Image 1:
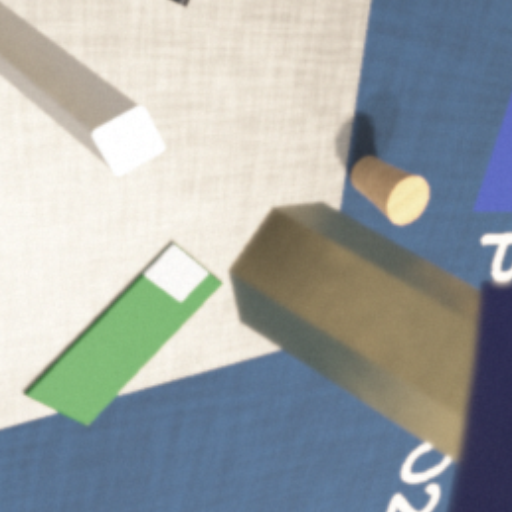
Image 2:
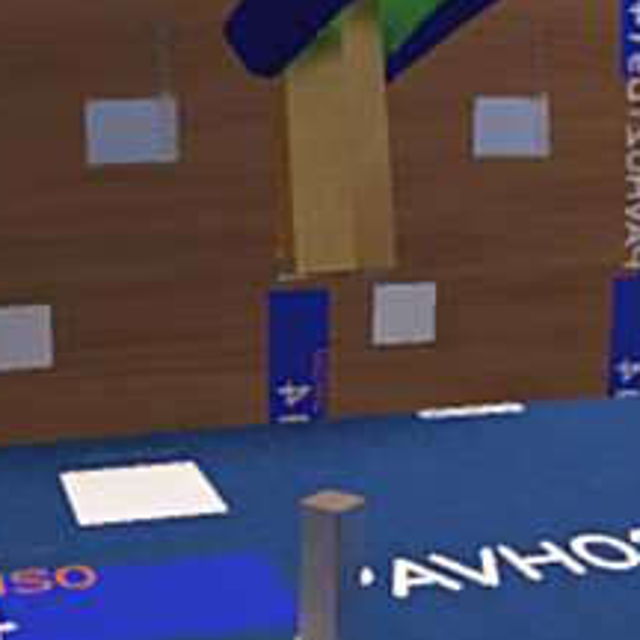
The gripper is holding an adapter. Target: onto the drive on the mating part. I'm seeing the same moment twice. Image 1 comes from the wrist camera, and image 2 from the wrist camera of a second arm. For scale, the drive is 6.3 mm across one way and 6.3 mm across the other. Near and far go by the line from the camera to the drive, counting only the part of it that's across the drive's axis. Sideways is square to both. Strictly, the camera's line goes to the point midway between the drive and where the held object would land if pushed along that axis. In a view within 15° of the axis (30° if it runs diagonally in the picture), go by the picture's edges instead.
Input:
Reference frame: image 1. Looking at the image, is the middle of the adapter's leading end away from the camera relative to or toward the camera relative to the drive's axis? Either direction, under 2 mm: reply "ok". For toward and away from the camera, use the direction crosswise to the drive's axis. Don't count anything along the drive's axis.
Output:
ok

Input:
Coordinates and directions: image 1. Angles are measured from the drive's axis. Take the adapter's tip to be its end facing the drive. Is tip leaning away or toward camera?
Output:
toward

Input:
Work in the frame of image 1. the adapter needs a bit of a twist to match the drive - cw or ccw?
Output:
cw

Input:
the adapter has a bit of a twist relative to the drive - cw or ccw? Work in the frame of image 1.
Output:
ccw
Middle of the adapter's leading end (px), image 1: (279, 259)
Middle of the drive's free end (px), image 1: (129, 141)
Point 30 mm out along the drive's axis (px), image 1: (274, 256)
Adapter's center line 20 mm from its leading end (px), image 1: (436, 354)
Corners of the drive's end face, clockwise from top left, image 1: (92, 133), (142, 105), (164, 149), (117, 176)
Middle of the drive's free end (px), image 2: (333, 500)
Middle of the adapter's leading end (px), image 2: (337, 273)
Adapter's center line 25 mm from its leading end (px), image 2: (326, 77)
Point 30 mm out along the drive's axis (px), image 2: (335, 269)
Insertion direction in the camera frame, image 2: [0.02, 0.95, 0.31]
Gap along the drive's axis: 29.3 mm
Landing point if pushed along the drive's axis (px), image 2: (335, 496)
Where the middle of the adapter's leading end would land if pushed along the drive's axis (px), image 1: (139, 147)

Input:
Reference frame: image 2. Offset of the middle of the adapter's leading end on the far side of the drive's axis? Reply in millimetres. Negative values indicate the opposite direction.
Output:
1.5

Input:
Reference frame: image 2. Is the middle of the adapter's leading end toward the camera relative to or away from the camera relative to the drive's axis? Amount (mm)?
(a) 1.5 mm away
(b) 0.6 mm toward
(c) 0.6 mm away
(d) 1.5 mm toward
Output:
a
